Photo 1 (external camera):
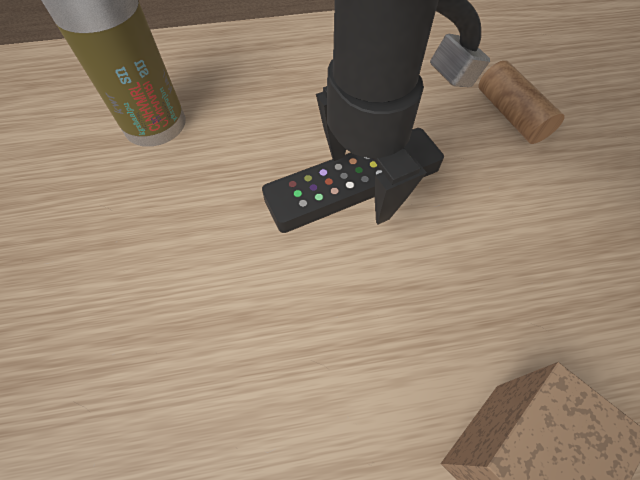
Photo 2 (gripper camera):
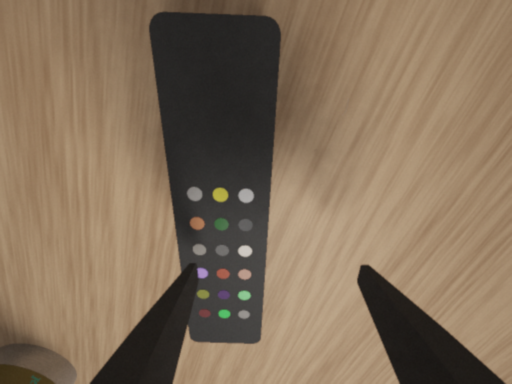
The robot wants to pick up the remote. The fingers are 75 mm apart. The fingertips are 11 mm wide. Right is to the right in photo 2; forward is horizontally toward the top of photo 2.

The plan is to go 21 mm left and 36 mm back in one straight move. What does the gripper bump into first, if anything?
Nothing
